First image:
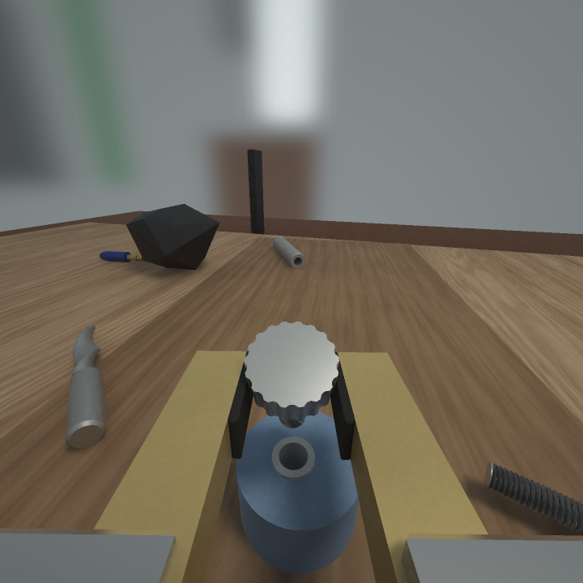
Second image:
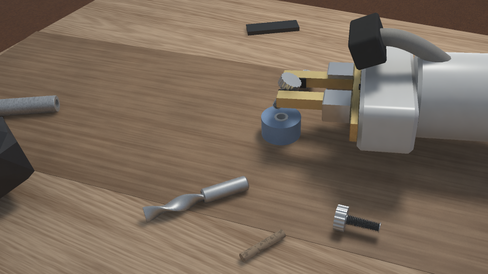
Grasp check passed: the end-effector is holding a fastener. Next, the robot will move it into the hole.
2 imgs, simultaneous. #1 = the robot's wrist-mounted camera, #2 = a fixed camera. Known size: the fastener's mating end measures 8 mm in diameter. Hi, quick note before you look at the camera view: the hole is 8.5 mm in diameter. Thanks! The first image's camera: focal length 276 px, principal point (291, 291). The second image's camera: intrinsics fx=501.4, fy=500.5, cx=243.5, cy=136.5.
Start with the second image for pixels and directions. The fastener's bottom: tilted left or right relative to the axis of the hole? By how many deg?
Left, 24°

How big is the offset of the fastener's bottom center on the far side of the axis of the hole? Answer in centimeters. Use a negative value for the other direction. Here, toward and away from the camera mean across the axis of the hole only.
0.03

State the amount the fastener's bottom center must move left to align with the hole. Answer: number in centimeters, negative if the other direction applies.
-0.45

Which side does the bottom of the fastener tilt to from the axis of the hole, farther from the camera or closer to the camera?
Farther

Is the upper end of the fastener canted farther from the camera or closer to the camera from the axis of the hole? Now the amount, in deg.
Closer, 5°
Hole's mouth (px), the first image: (293, 455)
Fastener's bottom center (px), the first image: (292, 414)
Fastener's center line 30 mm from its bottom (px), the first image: (291, 364)
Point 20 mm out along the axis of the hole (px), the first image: (294, 403)
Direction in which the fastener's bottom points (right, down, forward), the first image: [0.01, 0.67, 0.74]
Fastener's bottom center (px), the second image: (276, 106)
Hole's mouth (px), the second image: (281, 116)
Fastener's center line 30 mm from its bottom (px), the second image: (290, 81)
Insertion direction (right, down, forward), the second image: [0.05, 0.79, 0.62]
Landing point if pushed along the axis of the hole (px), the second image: (276, 116)
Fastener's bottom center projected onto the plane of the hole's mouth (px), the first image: (292, 441)

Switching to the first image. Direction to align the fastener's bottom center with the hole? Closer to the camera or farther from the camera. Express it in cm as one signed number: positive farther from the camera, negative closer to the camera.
-0.45
